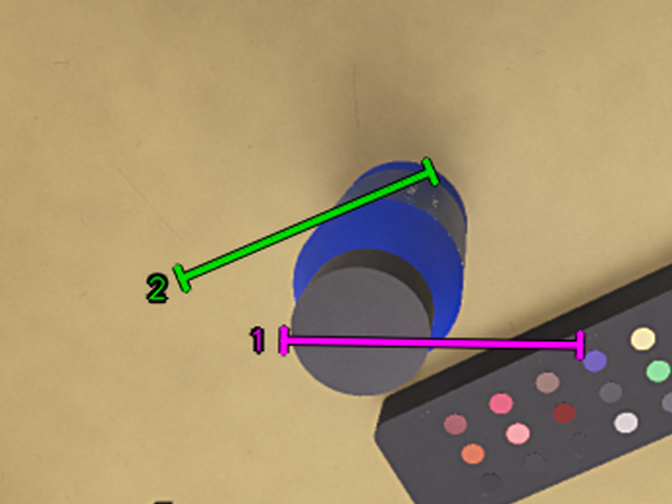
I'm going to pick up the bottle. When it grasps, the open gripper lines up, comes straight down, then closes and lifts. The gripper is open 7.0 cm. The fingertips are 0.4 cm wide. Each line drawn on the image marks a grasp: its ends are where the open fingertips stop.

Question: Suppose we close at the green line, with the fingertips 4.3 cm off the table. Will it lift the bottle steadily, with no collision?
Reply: No
